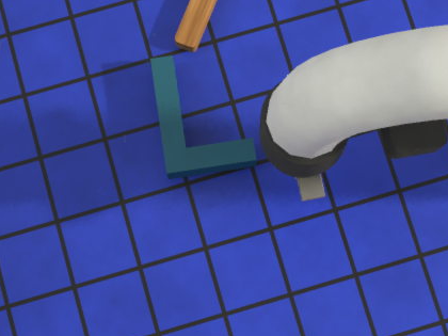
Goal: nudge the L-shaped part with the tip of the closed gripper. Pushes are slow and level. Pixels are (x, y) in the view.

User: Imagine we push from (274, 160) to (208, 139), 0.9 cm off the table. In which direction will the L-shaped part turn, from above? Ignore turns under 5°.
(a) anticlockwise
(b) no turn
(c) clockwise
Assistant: b
